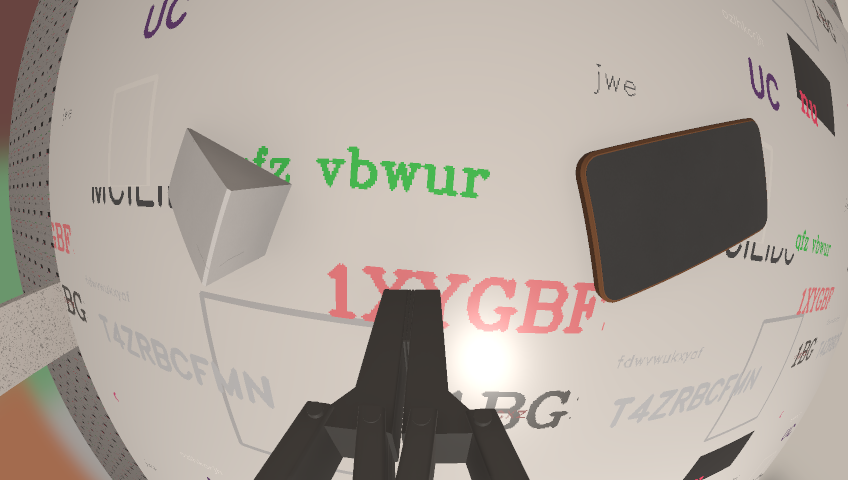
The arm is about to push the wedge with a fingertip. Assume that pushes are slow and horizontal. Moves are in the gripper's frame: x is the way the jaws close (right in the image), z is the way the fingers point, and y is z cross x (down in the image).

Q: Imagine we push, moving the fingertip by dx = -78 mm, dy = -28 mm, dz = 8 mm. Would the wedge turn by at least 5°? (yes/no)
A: yes
